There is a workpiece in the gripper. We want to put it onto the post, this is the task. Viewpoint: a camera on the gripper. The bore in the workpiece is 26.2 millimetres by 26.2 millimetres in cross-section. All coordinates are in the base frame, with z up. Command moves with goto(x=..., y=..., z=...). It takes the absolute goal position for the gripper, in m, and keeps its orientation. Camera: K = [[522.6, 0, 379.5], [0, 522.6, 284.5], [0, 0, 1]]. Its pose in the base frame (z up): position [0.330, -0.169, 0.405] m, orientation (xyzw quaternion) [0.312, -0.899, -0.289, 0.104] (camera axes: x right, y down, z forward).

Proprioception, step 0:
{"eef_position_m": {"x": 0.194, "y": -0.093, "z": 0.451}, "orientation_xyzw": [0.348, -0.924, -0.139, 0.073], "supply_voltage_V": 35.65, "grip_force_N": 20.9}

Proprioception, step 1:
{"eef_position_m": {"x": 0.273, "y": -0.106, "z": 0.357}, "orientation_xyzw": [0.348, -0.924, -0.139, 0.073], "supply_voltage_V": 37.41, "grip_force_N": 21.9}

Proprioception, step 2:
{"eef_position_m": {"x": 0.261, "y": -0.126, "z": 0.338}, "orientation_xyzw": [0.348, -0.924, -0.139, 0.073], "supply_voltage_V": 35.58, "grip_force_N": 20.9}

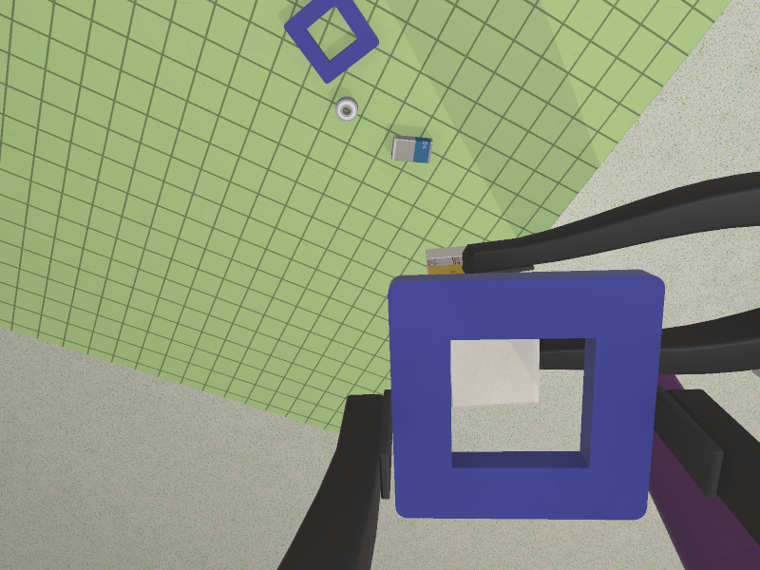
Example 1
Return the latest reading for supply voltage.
35.58 V
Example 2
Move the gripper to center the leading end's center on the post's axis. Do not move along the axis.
goto(x=0.251, y=-0.116, z=0.341)
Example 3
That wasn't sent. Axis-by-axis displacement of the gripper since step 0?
{"x": 0.067, "y": -0.033, "z": -0.113}
